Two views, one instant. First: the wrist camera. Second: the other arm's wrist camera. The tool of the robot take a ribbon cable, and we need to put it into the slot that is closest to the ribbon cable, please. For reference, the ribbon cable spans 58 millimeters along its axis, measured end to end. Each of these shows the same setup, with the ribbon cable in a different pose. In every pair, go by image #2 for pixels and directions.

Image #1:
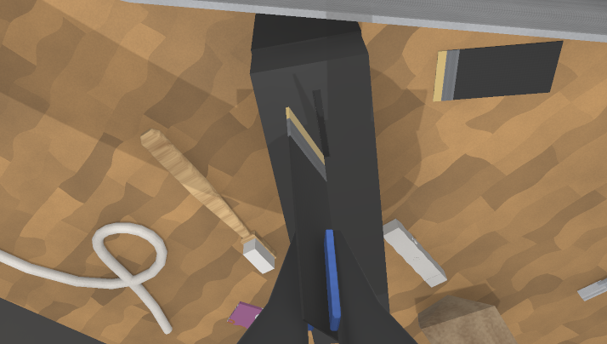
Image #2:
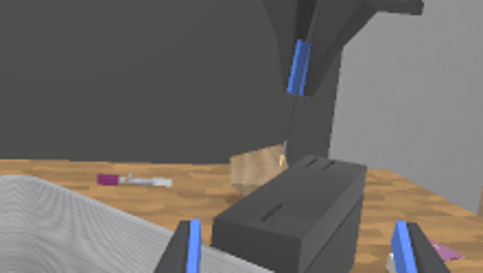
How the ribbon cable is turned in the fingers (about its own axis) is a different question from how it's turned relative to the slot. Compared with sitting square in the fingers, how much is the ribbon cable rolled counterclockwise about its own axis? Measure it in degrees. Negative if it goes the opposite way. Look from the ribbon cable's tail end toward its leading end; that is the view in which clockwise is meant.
26
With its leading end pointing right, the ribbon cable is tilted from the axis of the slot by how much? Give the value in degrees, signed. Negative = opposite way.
-6
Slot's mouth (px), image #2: (272, 212)
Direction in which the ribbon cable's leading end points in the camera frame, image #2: [-0.24, 0.96, -0.17]

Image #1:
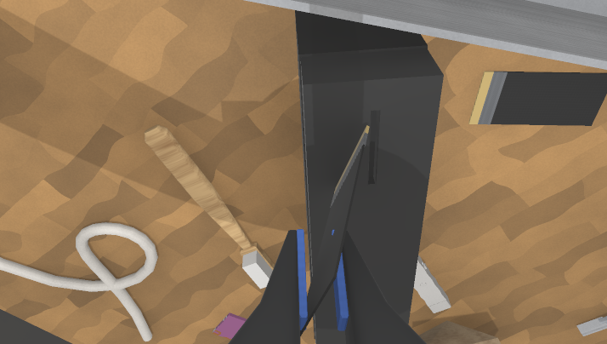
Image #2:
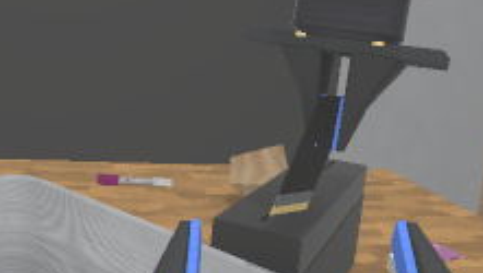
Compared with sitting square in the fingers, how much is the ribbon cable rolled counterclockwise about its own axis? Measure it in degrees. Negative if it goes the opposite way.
-16
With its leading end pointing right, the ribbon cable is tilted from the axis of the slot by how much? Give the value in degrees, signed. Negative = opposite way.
-15
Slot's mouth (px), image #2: (272, 212)
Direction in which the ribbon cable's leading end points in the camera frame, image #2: [-0.34, 0.90, 0.26]
